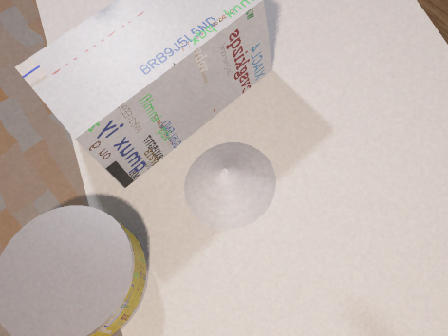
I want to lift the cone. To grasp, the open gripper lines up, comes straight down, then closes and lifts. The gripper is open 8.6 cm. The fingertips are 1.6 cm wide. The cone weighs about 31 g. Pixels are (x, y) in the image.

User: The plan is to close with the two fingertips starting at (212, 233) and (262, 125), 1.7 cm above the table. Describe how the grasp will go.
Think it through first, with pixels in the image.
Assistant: Way in: clear.
The fingers overlap it by 0.9 cm from their tips.
They meet a corner or a slope.
That's too steep for friction to hold.
Answer: It slips out of the fingers as they lift.
